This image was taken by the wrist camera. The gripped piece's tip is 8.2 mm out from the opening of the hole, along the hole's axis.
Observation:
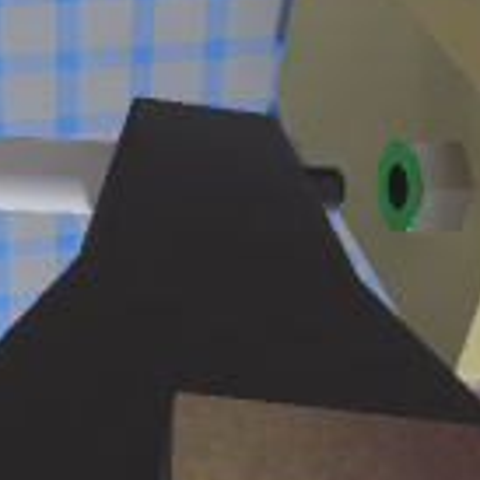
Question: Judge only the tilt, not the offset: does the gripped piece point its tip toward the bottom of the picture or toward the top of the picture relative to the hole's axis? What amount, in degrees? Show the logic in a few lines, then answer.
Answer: Tip at [341, 189]
30 mm back along its center line: [97, 177]
If it were straight, that would be at [102, 197]
The difference has a component of 20.2 px toward the top of the picture
At about 8.56 px/mm, that's 20.2 / 8.56 = 2.4 mm
Its rear end leans asin(2.4 / 30) = 5° that way, so its tip points toward the bottom of the picture
So: down, 5°

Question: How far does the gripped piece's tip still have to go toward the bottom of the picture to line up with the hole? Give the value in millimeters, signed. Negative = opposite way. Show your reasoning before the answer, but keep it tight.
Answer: Tip at [341, 189], hole at [397, 186]
Gap along the axis ≈ 8.2 mm
Pushed straight in, it lands at [401, 187]
Its miss has a component of 1.4 px toward the bottom of the picture
Scale that way ≈ 7.95 px/mm
Offset = 1.4 / 7.95 = 0.2 mm
So: -0.2

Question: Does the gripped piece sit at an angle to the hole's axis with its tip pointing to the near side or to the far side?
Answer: near side

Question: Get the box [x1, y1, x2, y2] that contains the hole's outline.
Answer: [387, 163, 408, 209]

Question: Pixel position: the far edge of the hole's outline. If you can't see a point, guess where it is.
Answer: [387, 186]

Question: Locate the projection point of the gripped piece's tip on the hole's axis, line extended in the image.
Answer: [337, 188]
